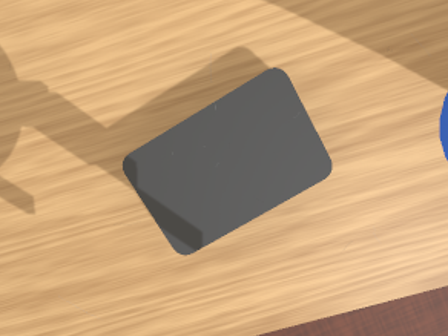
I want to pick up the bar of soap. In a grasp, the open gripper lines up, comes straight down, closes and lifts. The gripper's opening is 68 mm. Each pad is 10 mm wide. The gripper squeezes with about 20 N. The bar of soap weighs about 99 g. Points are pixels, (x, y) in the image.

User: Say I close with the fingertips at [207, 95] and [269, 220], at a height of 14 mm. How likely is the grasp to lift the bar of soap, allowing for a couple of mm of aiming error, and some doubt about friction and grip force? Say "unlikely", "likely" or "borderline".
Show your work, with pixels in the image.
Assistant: Way in: clear.
The fingers overlap it by 12 mm from their tips.
Width at the pads: 56 mm
Once gripped, the pads press on it head-on.
Weight: about 99 g
Center of mass: [227, 163], 6 mm horizontally from the middle of where it's gripped
The pads can hold that.
Answer: likely
